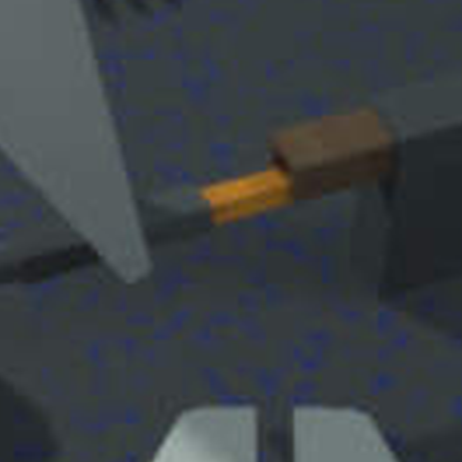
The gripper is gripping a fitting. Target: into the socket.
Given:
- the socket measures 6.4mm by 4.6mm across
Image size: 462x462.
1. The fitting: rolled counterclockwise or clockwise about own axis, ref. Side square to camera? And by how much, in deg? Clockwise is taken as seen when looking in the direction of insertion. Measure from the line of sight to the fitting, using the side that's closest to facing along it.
Hard to tell from this view: somewhere between 72° clockwise and 22° clockwise. A closer look or another angle would help.
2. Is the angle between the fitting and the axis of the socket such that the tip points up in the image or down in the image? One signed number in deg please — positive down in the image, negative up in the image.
0
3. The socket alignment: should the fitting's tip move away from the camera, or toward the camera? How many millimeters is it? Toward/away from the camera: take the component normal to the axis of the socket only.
Toward, 1 mm
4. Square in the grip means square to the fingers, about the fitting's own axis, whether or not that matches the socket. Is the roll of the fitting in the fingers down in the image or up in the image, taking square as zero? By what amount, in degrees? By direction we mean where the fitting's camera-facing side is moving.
Unclear from this view: probably between 26° up and 24° down. A closer look or another angle would help.
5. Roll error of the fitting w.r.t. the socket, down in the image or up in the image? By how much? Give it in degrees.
Hard to tell from this view: probably between 20° up and 31° down. A closer look or another angle would help.
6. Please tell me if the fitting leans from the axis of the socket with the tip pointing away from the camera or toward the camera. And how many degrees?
0°
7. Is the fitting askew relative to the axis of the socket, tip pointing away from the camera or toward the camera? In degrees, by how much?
0°
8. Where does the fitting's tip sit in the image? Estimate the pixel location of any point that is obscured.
[284, 185]
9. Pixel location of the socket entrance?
[282, 168]
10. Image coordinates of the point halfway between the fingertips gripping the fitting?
[123, 251]
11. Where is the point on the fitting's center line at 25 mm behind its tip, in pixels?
[149, 223]
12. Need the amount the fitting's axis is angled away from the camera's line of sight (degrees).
71°
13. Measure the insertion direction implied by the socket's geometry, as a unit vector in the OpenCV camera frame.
[0.93, -0.26, 0.27]
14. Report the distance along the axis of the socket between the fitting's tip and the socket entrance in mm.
0 mm
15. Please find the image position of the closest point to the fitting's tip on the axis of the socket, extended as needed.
[281, 168]
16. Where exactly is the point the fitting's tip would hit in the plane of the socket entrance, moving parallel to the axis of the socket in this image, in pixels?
[285, 185]
